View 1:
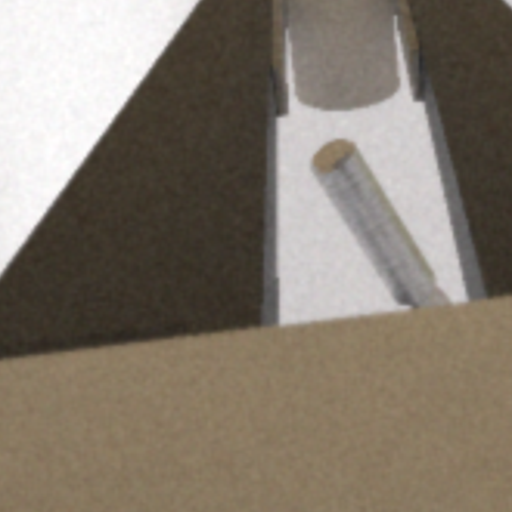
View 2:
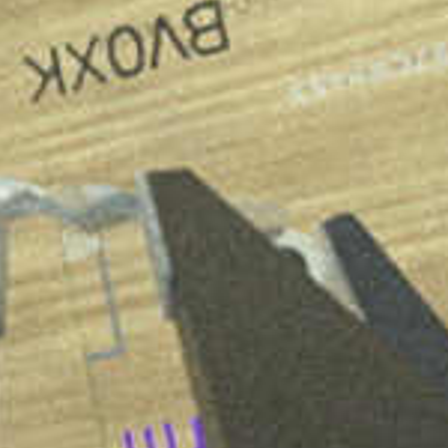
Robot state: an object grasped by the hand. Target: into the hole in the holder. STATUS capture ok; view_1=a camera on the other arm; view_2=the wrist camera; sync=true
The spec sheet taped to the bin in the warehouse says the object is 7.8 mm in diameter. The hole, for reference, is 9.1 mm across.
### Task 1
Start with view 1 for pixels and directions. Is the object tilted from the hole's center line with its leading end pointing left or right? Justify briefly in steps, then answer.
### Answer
Leading end at [330, 152]
30 mm back along its center line: [416, 289]
If it were straight, that would be at [348, 326]
The difference has a component of 71.5 px right
At about 6.3 px/mm, that's 71.5 / 6.3 = 11.3 mm
Its rear end leans asin(11.3 / 30) = 22° that way, so its leading end points left
So: Left
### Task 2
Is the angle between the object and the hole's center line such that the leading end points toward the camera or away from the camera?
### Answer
Toward
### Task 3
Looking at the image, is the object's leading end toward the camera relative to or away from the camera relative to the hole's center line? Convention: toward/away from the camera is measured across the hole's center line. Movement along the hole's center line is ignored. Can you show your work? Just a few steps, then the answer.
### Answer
Leading end at [330, 152], hole at [348, 91]
Gap along the axis ≈ 12.4 mm
Pushed straight in, it lands at [322, 76]
Its miss has a component of 18.0 px away from the camera
Scale that way ≈ 2.52 px/mm
Offset = 18.0 / 2.52 = 7.1 mm
So: Away
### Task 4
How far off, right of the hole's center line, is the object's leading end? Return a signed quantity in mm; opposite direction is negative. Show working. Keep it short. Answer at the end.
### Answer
Leading end at [330, 152], hole at [348, 91]
Gap along the axis ≈ 12.4 mm
Pushed straight in, it lands at [322, 76]
Its miss has a component of 24.3 px left
Scale that way ≈ 6.98 px/mm
Offset = 24.3 / 6.98 = 3.5 mm
So: -3.5
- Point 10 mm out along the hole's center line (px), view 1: [354, 156]
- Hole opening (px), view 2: [284, 269]
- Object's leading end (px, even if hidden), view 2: [272, 221]
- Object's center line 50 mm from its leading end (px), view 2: [68, 208]
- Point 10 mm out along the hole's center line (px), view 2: [274, 267]
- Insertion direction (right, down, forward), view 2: [0.32, 0.13, 0.94]
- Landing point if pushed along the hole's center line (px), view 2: [285, 227]
